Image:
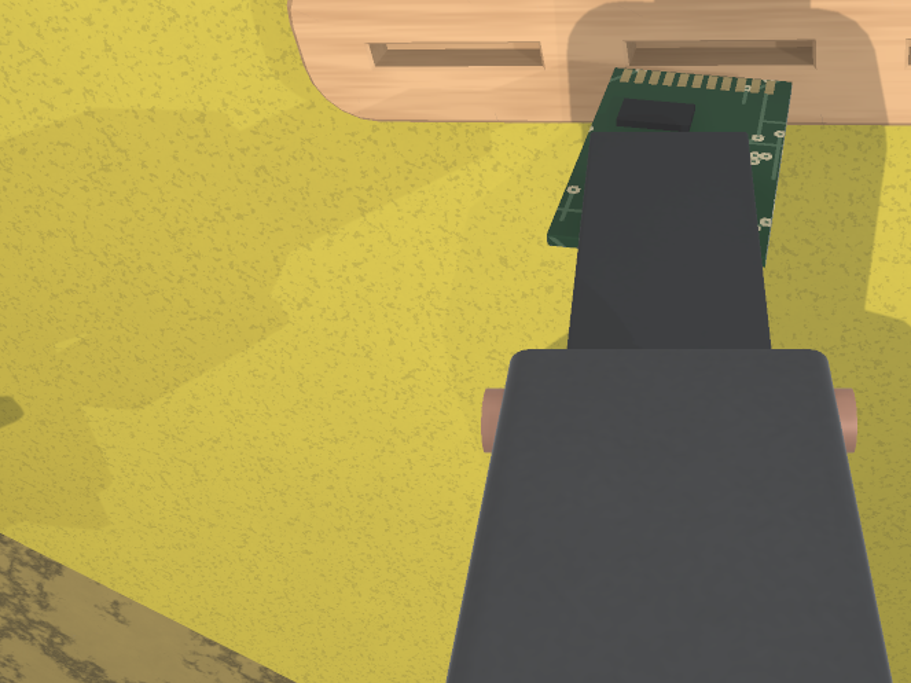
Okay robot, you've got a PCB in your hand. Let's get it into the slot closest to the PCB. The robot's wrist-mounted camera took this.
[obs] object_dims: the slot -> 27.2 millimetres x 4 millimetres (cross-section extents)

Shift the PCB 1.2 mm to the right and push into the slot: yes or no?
No. Twist the PCB 6° anticlockwise, as seen from its tail end. Then make that move, and push it straight in.
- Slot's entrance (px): (718, 55)
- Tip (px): (702, 78)
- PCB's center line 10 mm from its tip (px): (692, 115)
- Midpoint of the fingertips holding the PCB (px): (669, 182)
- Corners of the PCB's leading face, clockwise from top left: (615, 66), (792, 81), (791, 91), (615, 76)
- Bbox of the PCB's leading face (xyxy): [615, 66, 792, 91]
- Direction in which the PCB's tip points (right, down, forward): [0.16, -0.59, 0.79]
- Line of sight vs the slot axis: 30°
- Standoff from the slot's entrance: 7.9 mm
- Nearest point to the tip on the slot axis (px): (710, 82)
